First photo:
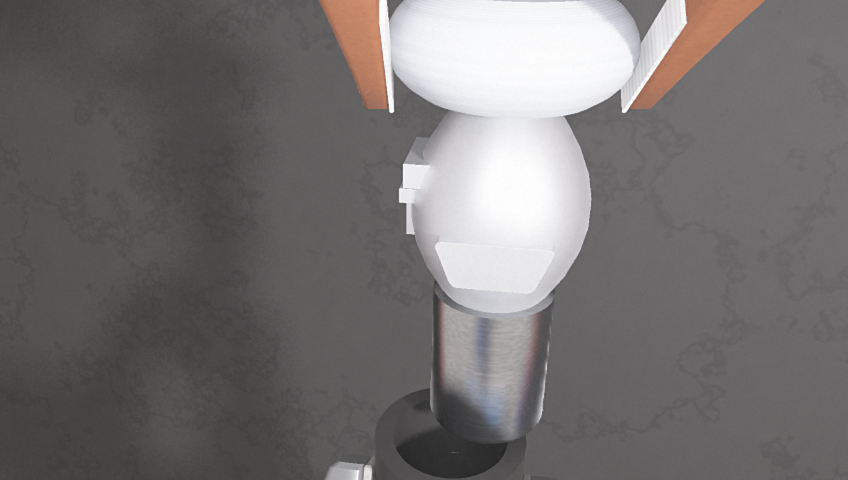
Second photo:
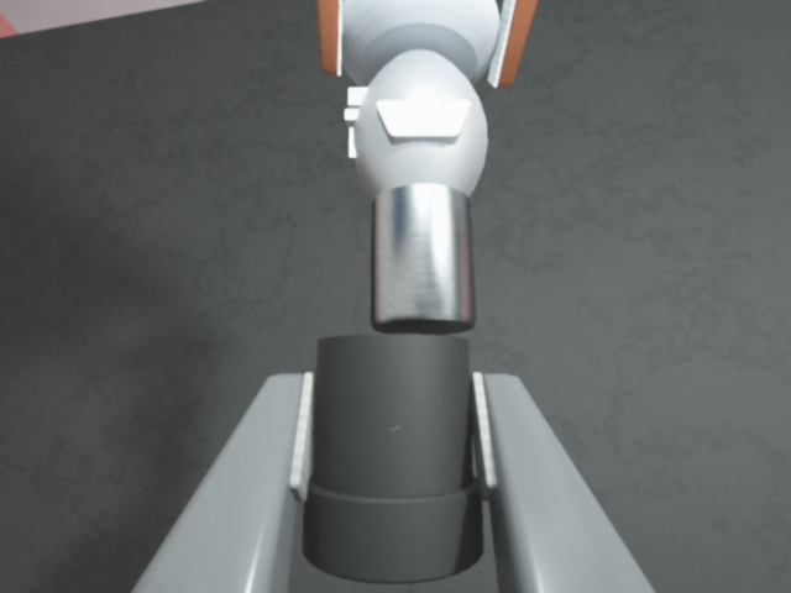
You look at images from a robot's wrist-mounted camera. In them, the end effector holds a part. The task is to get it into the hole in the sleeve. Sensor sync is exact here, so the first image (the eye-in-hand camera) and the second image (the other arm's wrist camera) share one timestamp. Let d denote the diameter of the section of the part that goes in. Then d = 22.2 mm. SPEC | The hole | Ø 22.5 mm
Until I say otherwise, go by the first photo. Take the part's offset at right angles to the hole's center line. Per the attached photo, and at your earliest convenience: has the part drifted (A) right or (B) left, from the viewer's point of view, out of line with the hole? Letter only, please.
A
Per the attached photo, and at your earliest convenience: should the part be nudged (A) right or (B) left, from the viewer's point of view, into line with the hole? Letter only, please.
B
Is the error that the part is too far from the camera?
Yes
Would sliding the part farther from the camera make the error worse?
Yes
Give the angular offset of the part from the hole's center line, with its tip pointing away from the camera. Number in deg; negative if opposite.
-3
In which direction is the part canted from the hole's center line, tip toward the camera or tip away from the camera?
toward
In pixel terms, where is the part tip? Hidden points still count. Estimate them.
(485, 408)
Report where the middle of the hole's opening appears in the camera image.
(450, 435)
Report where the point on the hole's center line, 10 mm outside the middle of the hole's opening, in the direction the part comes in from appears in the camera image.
(452, 395)
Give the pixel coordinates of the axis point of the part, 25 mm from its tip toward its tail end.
(493, 298)
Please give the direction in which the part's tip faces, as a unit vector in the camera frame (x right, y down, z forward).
[-0.02, 0.90, 0.43]
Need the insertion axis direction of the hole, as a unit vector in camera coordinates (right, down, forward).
[-0.02, 0.88, 0.48]
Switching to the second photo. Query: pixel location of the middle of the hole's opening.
(393, 341)
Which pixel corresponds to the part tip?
(423, 328)
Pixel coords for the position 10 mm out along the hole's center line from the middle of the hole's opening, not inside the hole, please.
(393, 291)
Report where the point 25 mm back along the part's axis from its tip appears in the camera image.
(420, 217)
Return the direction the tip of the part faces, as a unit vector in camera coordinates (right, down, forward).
[0.01, 0.97, -0.24]
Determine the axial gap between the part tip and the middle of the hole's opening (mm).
3.2
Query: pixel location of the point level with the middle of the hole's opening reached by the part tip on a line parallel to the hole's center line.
(423, 343)
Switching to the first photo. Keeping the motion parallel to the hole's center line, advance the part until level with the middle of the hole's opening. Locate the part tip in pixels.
(484, 420)
